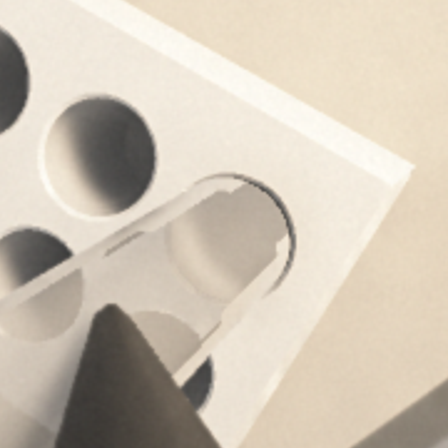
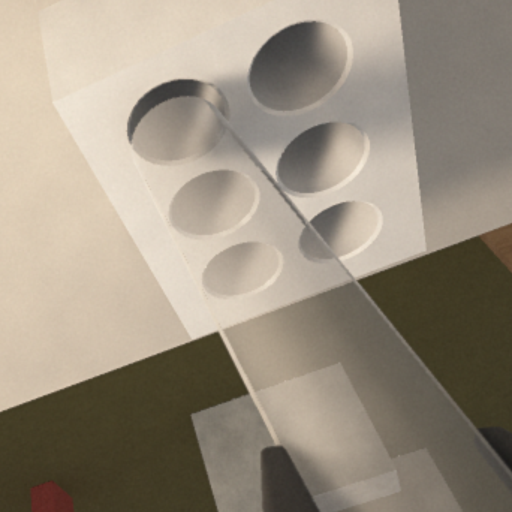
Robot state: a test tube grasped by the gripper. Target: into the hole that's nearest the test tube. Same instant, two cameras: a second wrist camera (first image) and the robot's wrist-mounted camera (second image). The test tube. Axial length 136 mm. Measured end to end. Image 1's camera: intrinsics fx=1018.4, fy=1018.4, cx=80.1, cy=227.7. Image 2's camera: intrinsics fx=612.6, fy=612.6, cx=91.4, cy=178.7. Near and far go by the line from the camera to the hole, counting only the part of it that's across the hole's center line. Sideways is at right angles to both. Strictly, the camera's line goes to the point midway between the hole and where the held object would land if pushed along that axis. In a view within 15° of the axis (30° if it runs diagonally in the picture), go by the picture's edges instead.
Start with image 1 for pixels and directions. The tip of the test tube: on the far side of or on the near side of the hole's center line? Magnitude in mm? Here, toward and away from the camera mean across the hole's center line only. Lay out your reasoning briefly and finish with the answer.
Image 1: tip at [228, 239], hole at [228, 240]
Image 2: tip at [177, 138], hole at [178, 123]
Let g be the gap along the axis, d the offset away from image 1's camera, and s the offset downward in image 1
s ≈ -0.3 mm
In image 1 it looks -0.1 mm out along the axis: 0.28 g + 0.96 d = -0.1
In image 2 it looks 3.8 mm out along the axis: 0.6 g + 0.42 d - 0.68 s = 3.8
Solving: g = 7.6 mm, d = -2.3 mm
Answer: Near side, 2.3 mm
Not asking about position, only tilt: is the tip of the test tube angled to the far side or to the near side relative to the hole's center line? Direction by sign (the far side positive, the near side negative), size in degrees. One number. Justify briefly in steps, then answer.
If it were straight, the test tube would be seen about 16° from end-on
It's seen about 21° from end-on
Its tail end leans 21 - 16 = 5° to the far side, so its tip points to the near side
Answer: -5
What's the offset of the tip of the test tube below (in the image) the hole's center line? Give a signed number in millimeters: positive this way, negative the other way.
-0.3
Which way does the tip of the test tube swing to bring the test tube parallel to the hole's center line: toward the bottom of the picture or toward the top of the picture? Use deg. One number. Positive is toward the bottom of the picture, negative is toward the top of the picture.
4
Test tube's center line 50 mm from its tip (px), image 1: [152, 299]
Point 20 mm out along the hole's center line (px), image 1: [205, 252]
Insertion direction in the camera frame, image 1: [0.38, -0.12, 0.92]
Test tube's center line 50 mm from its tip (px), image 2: [248, 249]
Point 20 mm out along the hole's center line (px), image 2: [196, 163]
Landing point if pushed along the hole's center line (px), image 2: [171, 124]
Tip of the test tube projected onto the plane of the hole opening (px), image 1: [236, 234]
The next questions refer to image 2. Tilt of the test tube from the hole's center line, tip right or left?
Left
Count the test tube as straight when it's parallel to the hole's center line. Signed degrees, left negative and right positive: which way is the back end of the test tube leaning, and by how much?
+6°
